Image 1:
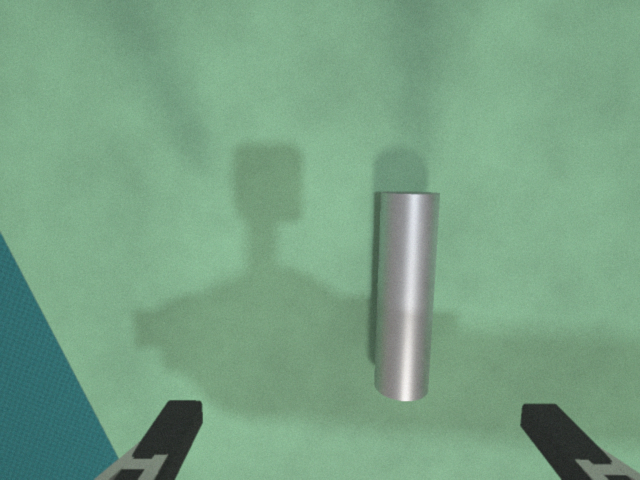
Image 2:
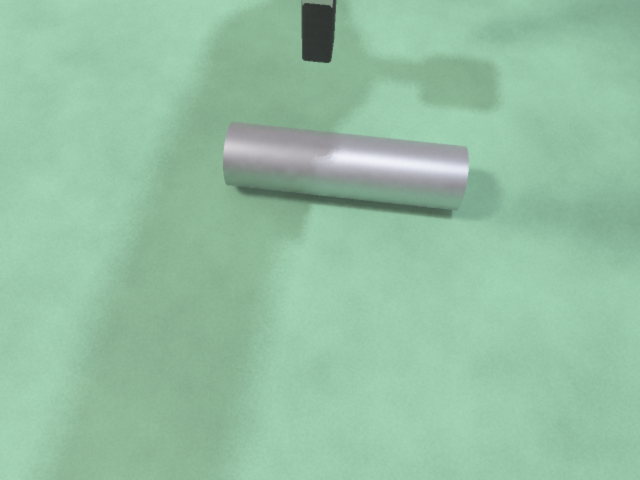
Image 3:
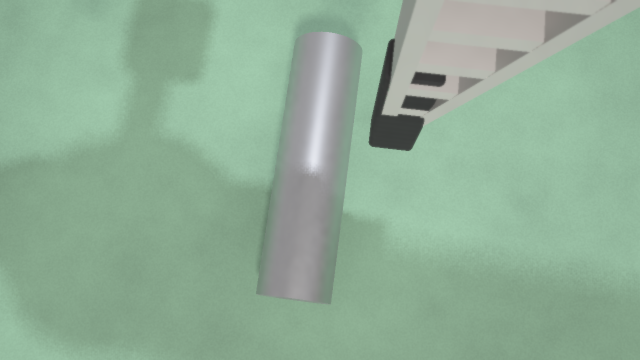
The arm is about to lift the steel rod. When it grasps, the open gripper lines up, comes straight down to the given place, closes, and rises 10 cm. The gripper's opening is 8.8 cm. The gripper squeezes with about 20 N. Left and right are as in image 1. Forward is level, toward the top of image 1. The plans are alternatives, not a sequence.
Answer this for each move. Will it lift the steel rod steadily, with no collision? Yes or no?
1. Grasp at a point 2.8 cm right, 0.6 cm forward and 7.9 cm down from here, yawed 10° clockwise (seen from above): Yes
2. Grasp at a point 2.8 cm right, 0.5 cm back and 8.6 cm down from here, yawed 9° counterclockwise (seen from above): Yes
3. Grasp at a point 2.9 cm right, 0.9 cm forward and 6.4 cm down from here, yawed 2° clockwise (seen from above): No
